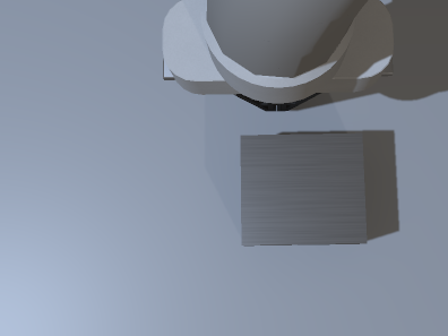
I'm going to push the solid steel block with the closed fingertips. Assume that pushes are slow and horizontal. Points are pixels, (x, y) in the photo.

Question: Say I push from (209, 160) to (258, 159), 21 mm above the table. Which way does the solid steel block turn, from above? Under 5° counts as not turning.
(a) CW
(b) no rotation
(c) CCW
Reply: a
